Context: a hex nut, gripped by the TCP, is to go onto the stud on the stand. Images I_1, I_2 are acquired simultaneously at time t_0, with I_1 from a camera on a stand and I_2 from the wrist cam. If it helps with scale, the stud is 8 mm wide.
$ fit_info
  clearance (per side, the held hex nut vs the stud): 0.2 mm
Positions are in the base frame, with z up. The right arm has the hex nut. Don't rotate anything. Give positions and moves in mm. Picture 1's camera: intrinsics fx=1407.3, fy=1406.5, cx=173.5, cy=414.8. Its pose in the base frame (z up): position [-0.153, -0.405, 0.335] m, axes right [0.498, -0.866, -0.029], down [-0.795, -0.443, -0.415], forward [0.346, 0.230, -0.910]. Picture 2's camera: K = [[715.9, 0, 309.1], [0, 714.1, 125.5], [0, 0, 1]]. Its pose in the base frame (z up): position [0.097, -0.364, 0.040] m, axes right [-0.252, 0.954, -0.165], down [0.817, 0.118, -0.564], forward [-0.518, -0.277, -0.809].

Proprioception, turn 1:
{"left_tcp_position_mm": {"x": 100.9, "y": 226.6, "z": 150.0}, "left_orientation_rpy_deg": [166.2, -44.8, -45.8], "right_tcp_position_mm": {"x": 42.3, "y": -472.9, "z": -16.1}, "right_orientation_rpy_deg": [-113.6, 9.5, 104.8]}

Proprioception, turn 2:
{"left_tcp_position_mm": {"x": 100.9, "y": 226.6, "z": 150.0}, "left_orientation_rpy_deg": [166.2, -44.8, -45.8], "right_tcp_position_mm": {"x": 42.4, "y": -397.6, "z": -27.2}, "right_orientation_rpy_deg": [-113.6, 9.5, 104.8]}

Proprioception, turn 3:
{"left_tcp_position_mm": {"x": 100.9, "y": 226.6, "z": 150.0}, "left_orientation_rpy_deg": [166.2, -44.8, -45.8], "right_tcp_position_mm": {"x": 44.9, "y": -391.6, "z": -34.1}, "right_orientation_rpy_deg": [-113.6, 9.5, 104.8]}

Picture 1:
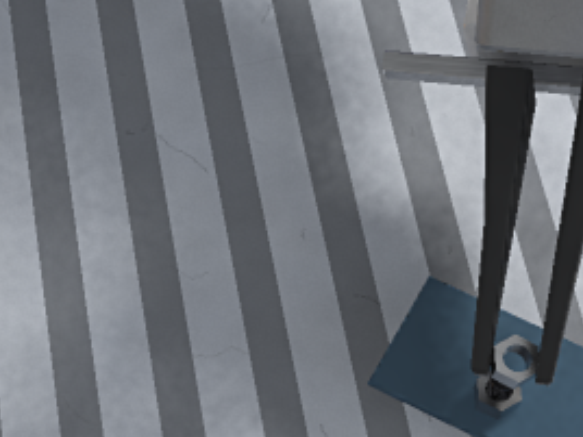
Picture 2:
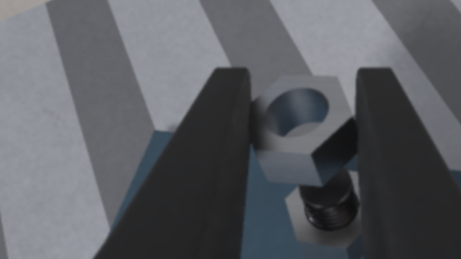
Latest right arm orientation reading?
[-113.6, 9.5, 104.8]
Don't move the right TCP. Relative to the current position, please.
{"x": 0.0, "y": 0.0, "z": 0.0}
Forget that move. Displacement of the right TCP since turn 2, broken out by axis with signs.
{"x": 2.5, "y": 6.0, "z": -6.9}
